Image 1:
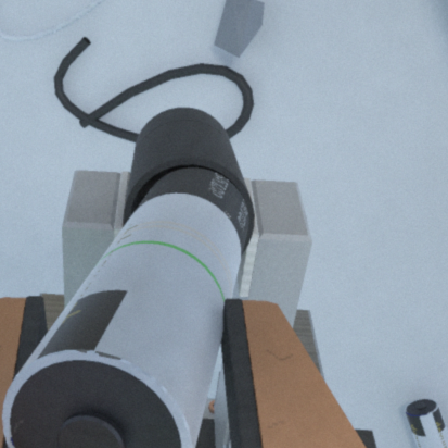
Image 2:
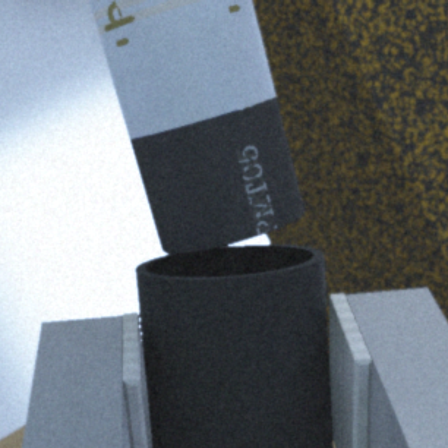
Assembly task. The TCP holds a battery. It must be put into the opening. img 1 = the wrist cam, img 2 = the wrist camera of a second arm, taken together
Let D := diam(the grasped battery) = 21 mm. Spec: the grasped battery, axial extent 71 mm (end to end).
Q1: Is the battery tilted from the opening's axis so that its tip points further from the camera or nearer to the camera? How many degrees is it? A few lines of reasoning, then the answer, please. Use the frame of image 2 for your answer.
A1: If it were straight, the battery would be seen about 82° from end-on
It's seen about 81° from end-on
Its tail end leans 82 - 81 = 1° nearer to the camera, so its tip points further from the camera
=> further, 1 degree
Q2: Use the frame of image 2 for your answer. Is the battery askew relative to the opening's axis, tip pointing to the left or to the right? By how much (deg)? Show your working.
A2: Tip at (233, 232)
20 mm back along its center line: (195, 93)
If it were straight, that would be at (222, 87)
The difference has a component of 27.8 px to the left
At about 7.31 px/mm, that's 27.8 / 7.31 = 3.8 mm
Its tail end leans asin(3.8 / 20) = 11° that way, so its tip points to the right
=> right, 11 degrees
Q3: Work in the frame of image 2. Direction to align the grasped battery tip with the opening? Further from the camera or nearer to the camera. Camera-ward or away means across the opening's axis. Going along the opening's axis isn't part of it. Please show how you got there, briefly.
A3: Image 2: tip at (233, 232), opening at (228, 260)
Image 1: tip at (195, 218), opening at (188, 221)
Let g be the gap along the axis, d the offset away from image 2's camera, and s the offset to the right in image 2
s ≈ 0.9 mm
In image 2 it looks 3.9 mm out along the axis: 0.99 g + 0.17 d = 3.9
In image 1 it looks -0.3 mm out along the axis: 0.35 g - 0.92 d + 0.2 s = -0.3
Solving: g = 3.6 mm, d = 1.9 mm
=> nearer
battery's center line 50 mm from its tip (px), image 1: (136, 345)
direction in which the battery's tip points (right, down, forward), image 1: [0.25, -0.32, 0.91]
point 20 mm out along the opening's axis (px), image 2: (218, 115)
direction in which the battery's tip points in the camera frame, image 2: [0.28, 0.93, 0.24]
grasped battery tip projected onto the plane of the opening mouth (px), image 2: (235, 257)
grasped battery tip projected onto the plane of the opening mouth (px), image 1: (194, 212)
